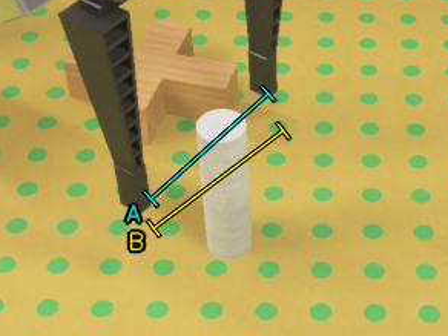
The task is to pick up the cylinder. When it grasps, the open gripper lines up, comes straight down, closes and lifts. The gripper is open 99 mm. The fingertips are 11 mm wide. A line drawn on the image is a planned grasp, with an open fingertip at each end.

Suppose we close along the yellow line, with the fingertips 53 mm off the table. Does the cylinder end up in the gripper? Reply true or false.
true
